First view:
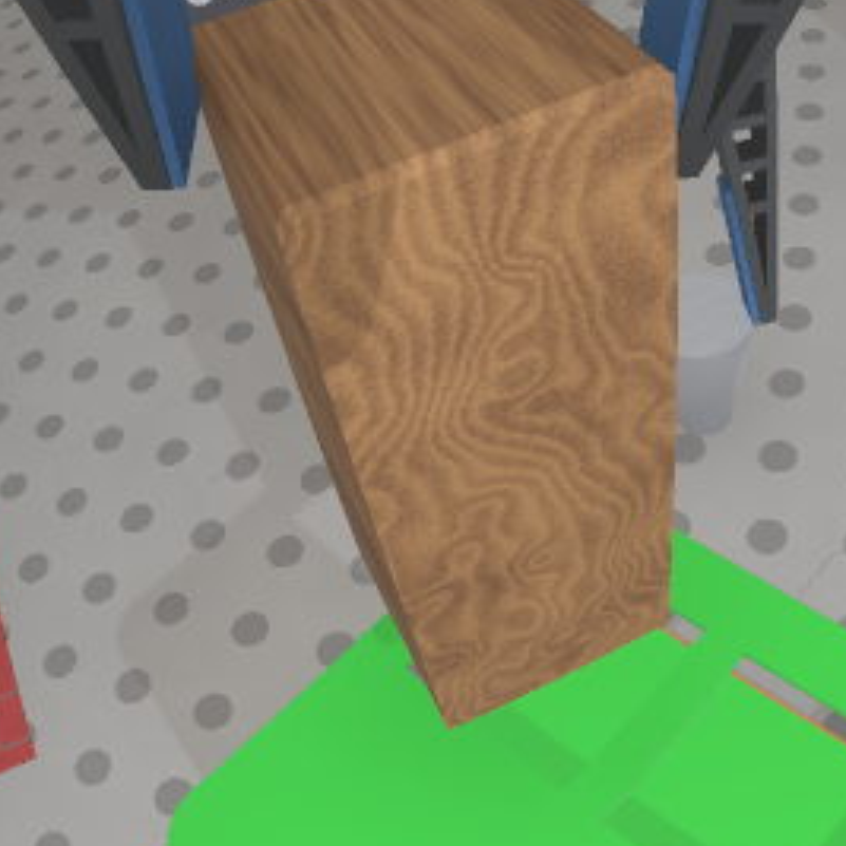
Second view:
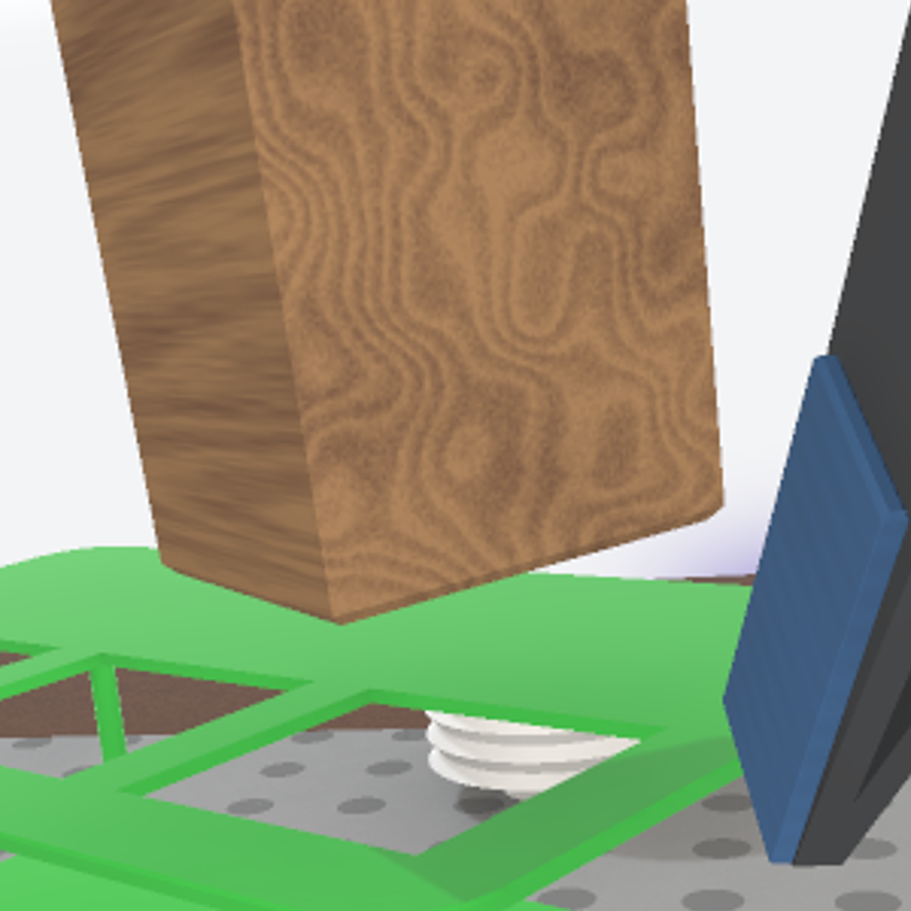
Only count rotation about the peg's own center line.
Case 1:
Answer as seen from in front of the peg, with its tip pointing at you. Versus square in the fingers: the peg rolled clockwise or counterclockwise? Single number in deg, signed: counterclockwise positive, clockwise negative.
-22
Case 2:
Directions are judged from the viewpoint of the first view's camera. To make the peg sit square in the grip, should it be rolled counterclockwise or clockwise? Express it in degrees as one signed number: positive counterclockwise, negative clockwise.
-22
